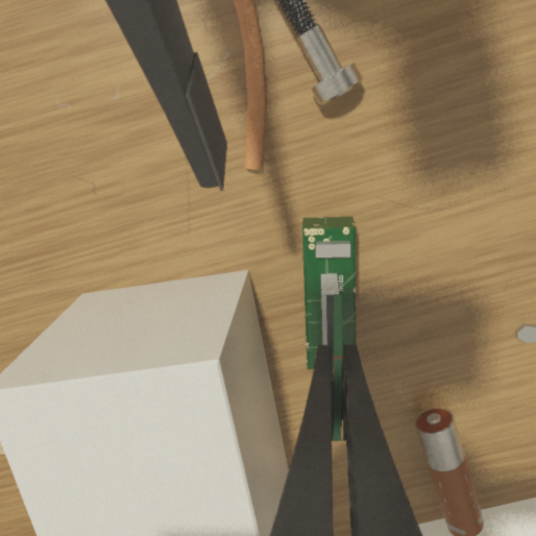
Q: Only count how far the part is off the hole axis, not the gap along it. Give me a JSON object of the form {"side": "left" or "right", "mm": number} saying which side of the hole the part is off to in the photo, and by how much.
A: {"side": "right", "mm": 2}

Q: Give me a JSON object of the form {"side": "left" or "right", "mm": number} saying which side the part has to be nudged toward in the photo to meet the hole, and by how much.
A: {"side": "left", "mm": 2}

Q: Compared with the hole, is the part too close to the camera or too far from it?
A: Too close

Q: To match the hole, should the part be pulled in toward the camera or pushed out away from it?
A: Pushed out

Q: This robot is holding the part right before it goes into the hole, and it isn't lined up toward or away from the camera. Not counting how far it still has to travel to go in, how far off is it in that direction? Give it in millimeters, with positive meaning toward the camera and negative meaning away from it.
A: +3 mm

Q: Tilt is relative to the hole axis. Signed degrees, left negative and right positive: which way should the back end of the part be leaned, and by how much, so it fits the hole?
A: +2°

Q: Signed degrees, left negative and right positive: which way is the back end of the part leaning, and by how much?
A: -2°

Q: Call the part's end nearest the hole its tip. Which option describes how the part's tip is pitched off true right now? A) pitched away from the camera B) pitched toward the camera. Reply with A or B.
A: B
